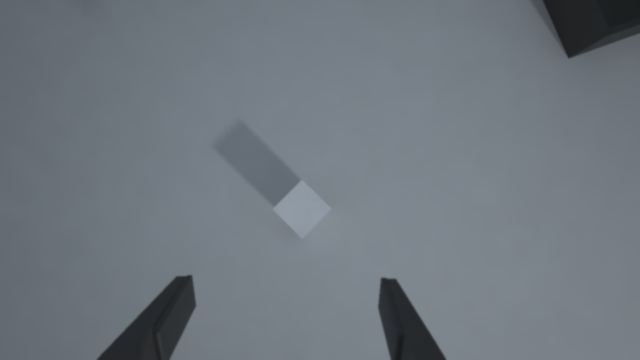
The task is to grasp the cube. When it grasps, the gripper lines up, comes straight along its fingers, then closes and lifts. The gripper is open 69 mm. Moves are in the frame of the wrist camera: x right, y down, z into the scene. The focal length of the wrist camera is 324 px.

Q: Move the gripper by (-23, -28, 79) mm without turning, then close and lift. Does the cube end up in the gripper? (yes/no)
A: no

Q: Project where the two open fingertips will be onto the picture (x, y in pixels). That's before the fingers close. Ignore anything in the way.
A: (207, 200) and (319, 202)
